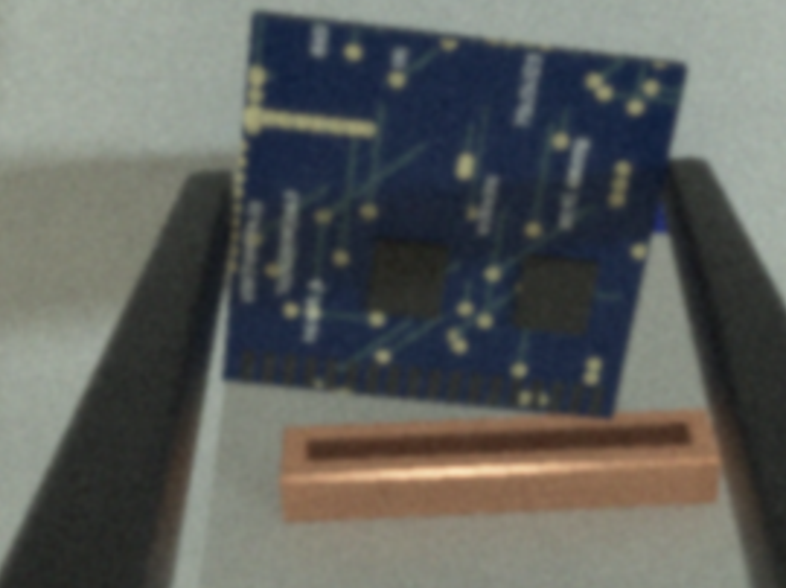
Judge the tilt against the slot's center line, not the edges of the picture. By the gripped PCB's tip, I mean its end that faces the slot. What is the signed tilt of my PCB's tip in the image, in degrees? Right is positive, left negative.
-9°

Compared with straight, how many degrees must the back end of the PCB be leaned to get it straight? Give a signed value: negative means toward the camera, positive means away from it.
-6°

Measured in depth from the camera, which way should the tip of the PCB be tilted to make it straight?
Away from the camera

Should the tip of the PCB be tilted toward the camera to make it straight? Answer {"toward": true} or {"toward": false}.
{"toward": false}

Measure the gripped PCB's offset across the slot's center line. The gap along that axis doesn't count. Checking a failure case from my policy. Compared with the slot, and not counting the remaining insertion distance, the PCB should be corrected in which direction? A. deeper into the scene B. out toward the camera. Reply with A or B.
A

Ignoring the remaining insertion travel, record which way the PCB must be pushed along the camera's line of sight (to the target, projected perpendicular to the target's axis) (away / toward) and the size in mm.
Away, 5.9 mm

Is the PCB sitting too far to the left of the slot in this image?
Yes
